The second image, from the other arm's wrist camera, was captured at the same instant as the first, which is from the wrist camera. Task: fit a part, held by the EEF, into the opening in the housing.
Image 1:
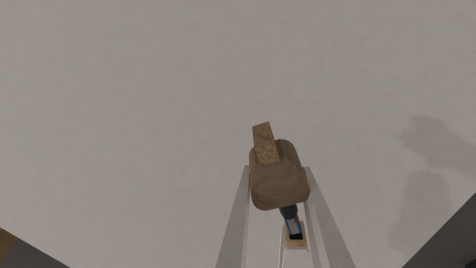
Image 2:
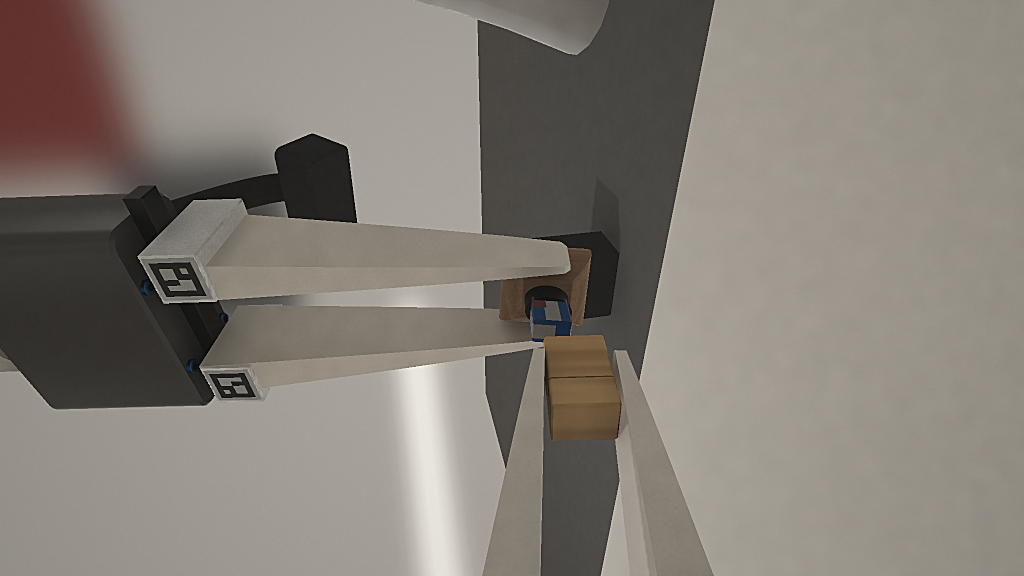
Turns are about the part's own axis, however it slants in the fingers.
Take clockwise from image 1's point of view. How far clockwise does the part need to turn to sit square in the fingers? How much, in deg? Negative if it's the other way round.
5
